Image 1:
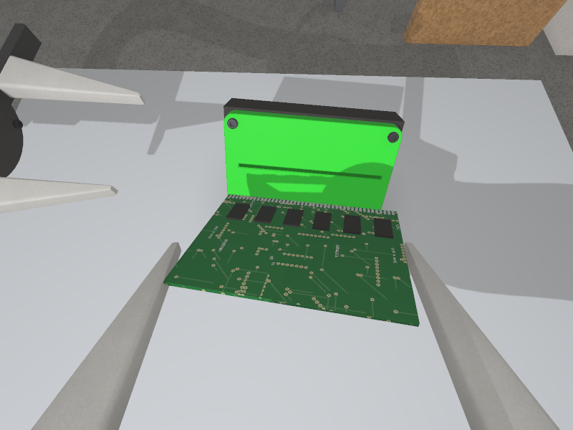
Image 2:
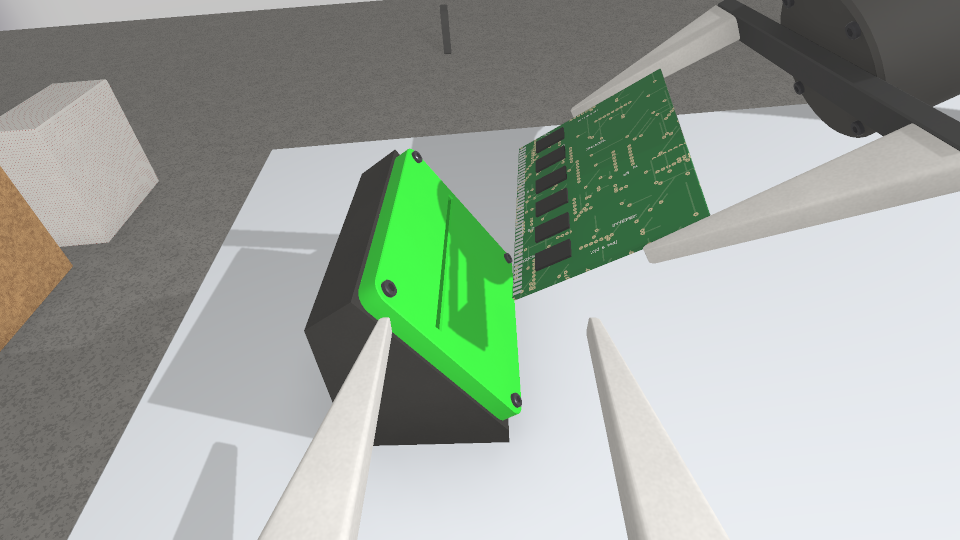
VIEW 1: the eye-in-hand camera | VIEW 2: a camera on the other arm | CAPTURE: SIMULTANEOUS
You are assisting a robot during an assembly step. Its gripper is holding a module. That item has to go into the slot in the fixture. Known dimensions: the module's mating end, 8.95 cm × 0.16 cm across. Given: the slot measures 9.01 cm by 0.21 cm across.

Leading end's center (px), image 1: (308, 203)
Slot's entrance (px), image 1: (309, 171)
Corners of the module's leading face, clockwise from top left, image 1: (232, 194), (392, 210), (391, 213), (233, 196)
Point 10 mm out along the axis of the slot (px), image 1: (309, 179)
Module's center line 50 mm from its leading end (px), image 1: (291, 267)
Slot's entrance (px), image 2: (445, 252)
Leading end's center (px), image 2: (516, 214)
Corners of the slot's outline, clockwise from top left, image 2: (449, 197), (452, 200), (440, 326), (437, 322)
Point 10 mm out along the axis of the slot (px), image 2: (464, 241)
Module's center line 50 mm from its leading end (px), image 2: (632, 156)
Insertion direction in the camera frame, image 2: [-0.80, 0.46, 0.38]
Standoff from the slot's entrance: 35.8 mm
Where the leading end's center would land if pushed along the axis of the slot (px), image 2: (448, 255)
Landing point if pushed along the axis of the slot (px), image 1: (308, 174)

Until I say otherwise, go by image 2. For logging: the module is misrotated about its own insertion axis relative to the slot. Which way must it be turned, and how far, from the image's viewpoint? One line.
clockwise 4 degrees

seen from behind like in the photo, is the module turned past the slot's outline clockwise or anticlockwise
anticlockwise

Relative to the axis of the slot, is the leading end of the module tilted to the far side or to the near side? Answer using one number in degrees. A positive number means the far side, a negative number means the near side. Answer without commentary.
7

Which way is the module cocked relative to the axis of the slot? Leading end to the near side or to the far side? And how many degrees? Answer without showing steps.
Far side, 7°

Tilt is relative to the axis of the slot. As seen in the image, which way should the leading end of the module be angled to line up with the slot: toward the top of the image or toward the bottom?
bottom

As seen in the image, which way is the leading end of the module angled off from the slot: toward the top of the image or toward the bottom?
top
